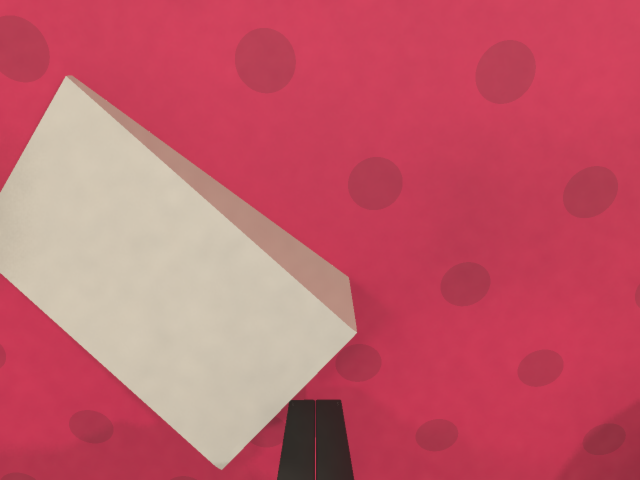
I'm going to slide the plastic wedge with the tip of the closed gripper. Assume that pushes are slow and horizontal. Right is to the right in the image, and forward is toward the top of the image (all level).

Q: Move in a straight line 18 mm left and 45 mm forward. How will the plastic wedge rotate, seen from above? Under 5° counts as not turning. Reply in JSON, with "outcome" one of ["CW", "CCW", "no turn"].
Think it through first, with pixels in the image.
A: The push goes from [315, 412] to [249, 284].
In the image, it goes mostly up.
The center of mass is at [194, 300]. Projected to the push's height, it's at [192, 305].
The push's line passes right of the center of mass.
Pushing up, right of the center of mass, turns it counterclockwise.
Answer: {"outcome": "CCW"}

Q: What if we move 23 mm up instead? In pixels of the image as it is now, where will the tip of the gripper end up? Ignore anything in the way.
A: [315, 476]

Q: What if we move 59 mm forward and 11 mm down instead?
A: [314, 223]
